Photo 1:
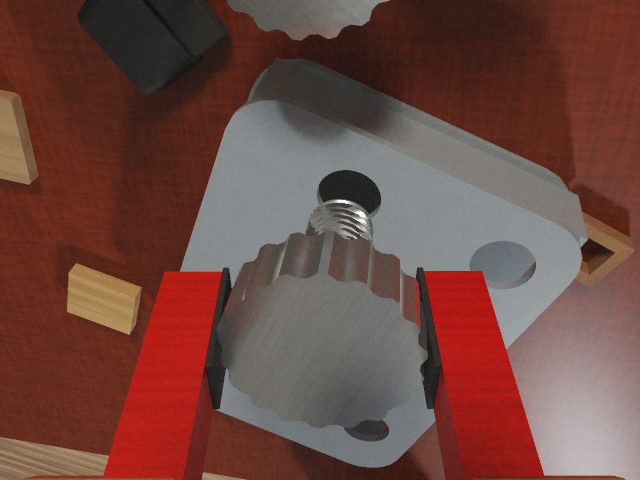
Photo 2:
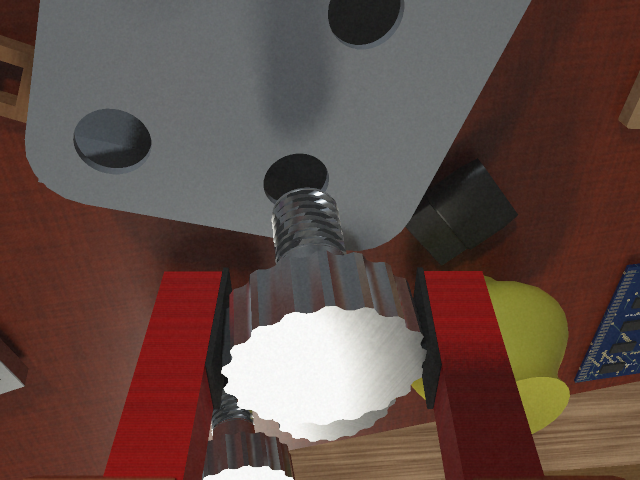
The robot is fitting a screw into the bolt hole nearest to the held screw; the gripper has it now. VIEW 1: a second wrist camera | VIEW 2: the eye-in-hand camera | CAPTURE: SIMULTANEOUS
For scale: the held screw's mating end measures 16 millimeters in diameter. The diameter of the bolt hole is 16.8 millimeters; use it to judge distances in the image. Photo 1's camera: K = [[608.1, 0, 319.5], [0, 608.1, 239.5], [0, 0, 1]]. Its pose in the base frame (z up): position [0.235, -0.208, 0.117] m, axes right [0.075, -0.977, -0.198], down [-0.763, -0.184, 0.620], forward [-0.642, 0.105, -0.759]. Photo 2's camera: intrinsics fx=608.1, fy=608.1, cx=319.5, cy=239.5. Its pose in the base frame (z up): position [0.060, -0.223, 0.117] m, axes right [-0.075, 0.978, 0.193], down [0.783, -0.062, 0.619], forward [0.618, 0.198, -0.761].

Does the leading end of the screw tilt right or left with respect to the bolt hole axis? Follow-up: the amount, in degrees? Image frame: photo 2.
5.9 deg right
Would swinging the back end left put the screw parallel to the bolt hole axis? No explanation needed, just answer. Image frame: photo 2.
No
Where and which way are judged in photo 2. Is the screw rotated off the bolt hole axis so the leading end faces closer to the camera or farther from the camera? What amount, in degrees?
4.2 deg closer
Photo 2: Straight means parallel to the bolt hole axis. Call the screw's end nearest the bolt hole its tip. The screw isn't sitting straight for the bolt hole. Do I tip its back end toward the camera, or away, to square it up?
Toward
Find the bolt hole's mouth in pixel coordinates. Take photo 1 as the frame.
(348, 197)
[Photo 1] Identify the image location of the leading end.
(340, 225)
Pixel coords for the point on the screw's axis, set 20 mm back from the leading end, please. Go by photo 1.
(332, 275)
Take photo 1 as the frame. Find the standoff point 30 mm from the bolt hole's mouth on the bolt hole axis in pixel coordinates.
(326, 275)
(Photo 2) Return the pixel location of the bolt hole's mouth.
(296, 182)
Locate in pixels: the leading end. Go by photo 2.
(304, 211)
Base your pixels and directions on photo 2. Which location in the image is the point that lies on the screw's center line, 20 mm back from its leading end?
(313, 273)
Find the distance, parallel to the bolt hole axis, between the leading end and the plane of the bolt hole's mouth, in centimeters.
1.22 cm
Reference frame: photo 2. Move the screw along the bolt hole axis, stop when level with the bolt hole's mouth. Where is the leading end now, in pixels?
(296, 183)
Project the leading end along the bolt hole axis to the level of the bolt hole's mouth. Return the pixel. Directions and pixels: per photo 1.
(349, 197)
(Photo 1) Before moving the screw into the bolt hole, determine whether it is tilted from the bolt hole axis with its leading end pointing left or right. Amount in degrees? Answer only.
3.7 deg left
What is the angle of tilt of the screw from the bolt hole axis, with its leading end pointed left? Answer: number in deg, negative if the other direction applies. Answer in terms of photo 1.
3.7
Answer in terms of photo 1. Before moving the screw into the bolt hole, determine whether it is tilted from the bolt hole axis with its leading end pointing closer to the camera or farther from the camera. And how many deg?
6.3 deg farther
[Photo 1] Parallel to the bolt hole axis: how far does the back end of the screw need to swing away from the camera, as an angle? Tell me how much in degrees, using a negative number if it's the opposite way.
6.3
